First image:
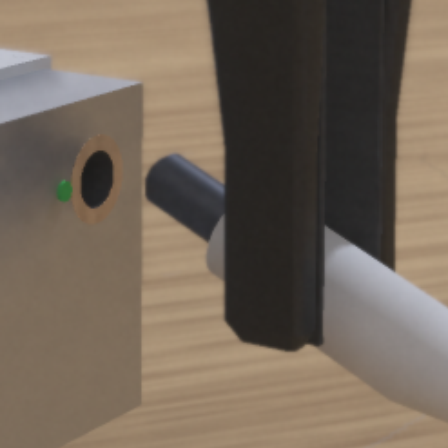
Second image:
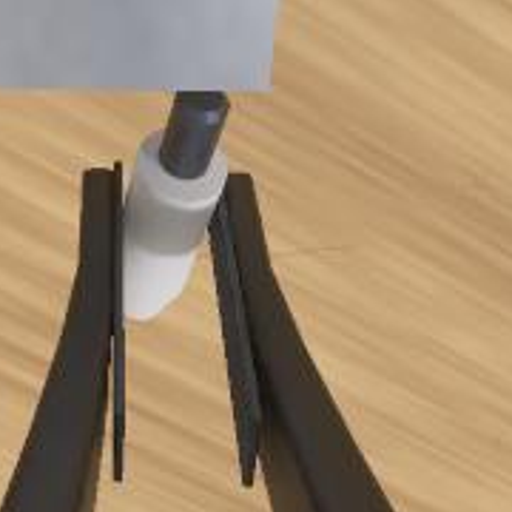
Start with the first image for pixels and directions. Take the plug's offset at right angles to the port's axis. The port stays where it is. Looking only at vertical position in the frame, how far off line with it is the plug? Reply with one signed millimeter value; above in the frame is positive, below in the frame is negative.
+1.5 mm
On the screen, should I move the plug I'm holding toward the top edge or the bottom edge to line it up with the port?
bottom
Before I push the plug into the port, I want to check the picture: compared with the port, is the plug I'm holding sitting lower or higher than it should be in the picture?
higher
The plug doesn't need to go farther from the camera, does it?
No, it doesn't.
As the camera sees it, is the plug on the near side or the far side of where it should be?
the far side
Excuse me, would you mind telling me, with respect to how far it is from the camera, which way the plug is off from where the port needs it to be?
Too far from the camera
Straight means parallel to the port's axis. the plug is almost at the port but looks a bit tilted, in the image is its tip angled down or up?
its tip is angled up.
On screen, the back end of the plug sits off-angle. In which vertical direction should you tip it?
Up
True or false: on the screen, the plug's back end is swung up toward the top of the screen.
False
